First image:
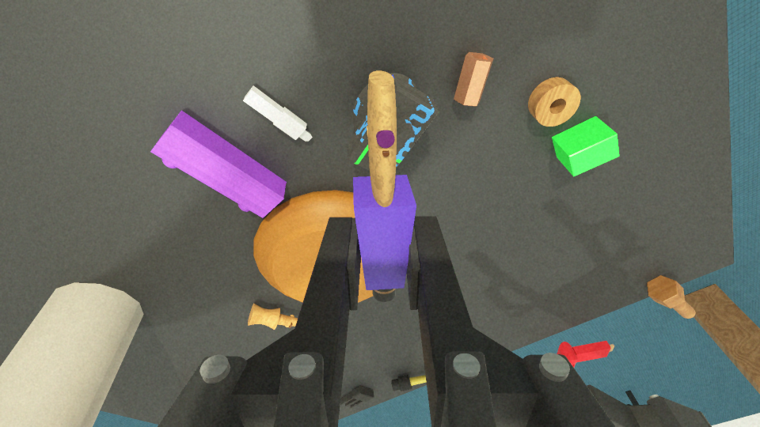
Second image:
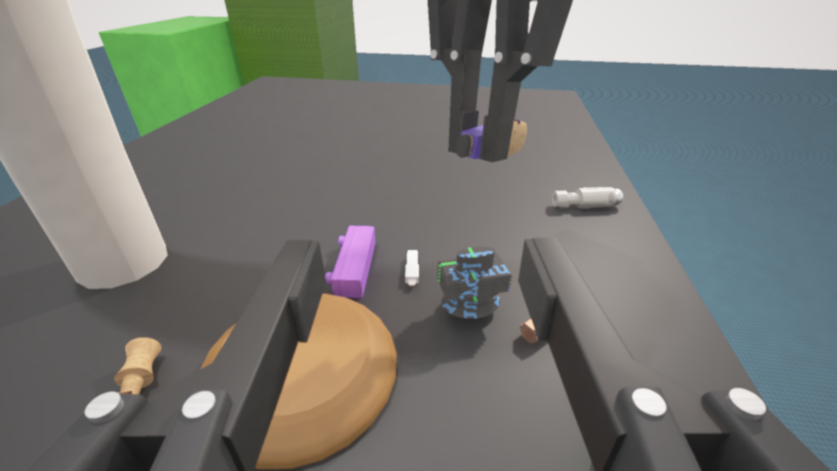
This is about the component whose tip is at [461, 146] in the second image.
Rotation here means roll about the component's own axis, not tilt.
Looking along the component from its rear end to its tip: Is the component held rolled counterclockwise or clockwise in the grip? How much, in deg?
counterclockwise, 4°

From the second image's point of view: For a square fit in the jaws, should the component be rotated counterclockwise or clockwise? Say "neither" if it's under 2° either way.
counterclockwise
